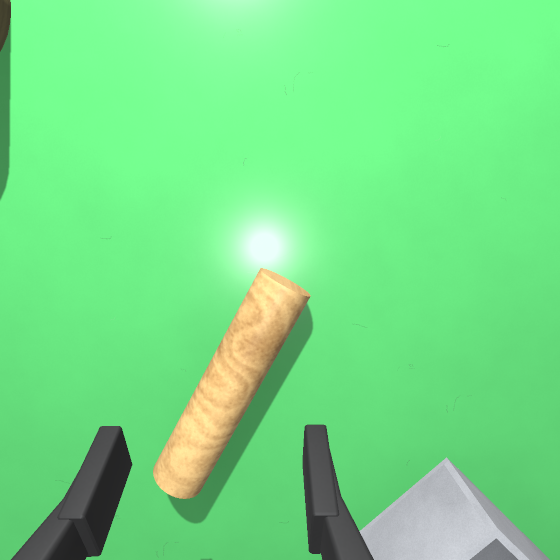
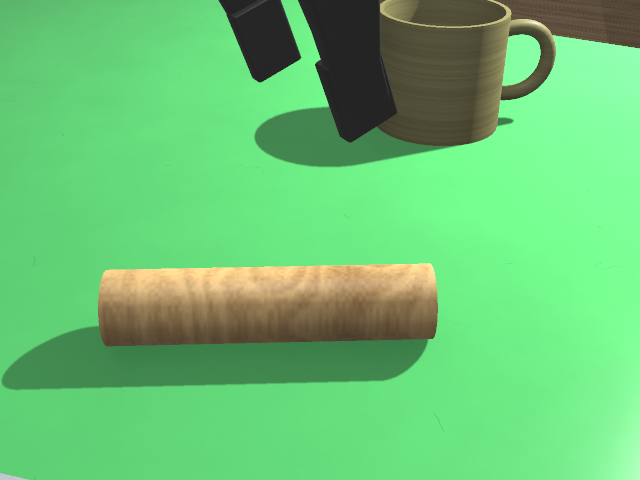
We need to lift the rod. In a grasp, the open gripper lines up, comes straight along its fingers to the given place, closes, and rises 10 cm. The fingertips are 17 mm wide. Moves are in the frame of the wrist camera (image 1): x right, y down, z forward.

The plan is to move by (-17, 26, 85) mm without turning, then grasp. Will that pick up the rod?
No
